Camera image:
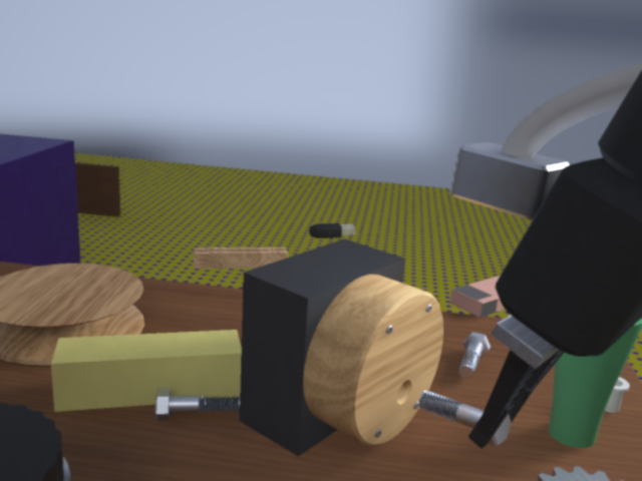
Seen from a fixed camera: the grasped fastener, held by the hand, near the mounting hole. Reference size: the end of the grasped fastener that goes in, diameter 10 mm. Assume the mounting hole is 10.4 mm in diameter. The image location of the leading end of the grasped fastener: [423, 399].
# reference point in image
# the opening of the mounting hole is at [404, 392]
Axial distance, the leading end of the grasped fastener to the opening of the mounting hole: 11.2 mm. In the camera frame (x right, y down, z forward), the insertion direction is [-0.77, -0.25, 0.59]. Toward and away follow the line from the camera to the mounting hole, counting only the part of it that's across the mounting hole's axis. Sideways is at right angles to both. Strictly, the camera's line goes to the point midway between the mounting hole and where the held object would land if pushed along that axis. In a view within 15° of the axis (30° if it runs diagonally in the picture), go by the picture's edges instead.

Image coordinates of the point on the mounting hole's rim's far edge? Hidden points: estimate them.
[408, 393]
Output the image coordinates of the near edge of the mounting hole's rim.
[400, 390]
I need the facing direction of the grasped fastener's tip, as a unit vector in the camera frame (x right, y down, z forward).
[-0.72, -0.14, 0.68]
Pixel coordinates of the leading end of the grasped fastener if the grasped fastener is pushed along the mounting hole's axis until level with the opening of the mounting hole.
[405, 391]
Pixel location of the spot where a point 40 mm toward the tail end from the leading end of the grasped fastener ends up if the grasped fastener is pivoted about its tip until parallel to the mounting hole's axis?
[494, 431]
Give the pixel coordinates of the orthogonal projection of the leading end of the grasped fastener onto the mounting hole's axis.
[422, 400]
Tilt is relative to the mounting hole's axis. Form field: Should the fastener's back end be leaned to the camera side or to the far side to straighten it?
The back end should be leaned 8° to the far side.
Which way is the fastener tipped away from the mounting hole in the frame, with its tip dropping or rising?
dropping
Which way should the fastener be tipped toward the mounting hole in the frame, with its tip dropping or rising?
rising
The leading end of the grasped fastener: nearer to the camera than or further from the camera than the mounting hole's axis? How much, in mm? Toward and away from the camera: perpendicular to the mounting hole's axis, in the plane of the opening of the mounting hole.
Further, 0.8 mm
